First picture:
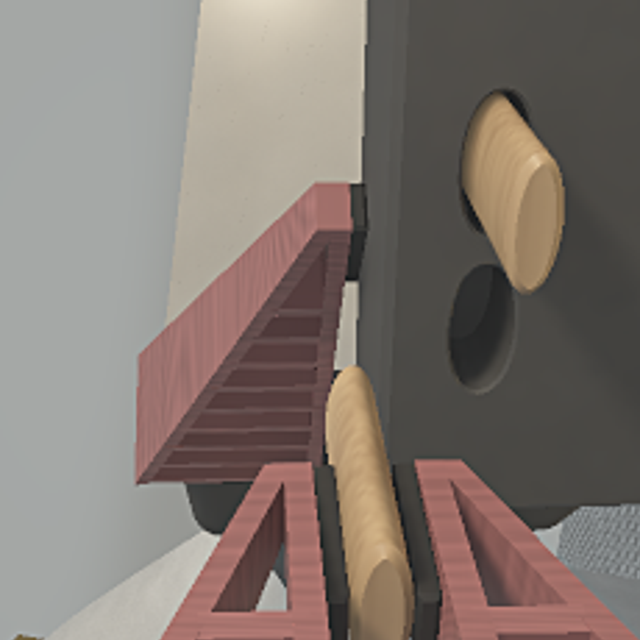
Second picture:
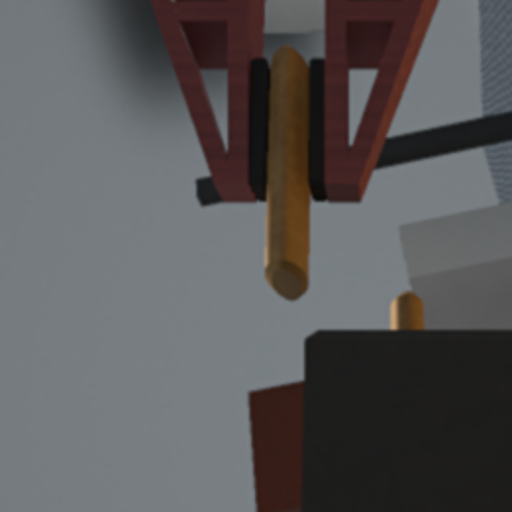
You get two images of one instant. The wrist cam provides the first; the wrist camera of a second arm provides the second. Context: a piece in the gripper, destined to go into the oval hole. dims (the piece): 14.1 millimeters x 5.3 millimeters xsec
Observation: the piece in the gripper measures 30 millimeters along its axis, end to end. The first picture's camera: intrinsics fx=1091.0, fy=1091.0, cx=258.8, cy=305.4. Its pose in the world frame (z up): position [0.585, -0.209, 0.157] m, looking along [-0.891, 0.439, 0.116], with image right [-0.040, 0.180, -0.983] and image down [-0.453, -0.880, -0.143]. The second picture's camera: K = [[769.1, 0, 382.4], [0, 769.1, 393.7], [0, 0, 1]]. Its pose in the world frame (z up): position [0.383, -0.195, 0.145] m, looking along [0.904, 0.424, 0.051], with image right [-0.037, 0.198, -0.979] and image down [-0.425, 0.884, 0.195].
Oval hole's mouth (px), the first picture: x=482, y=330
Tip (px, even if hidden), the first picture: x=350, y=419
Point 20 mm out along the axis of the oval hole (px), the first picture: x=523, y=428
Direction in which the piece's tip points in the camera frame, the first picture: [-0.01, -0.45, 0.89]
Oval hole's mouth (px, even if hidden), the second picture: x=412, y=382
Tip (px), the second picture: x=287, y=286
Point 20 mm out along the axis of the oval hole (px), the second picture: x=411, y=235
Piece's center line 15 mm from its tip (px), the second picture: x=289, y=175
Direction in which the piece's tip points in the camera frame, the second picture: [0.00, 0.98, -0.19]
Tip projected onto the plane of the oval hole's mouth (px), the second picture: x=284, y=375
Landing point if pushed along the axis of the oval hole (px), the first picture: x=341, y=364
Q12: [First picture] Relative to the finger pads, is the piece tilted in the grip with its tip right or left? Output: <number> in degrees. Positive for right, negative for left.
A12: 0
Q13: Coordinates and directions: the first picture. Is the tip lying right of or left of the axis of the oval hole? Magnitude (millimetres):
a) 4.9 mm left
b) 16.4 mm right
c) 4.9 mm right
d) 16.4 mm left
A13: d
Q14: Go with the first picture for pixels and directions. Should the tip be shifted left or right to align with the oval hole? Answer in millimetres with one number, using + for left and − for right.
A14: -16.4
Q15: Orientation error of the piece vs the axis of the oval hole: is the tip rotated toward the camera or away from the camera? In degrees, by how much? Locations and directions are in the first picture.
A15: 0 degrees
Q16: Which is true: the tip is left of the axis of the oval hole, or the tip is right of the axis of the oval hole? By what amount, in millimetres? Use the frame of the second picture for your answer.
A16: Left, 16.0 mm
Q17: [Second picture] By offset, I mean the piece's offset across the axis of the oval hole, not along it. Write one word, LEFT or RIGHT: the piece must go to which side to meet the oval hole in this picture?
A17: RIGHT
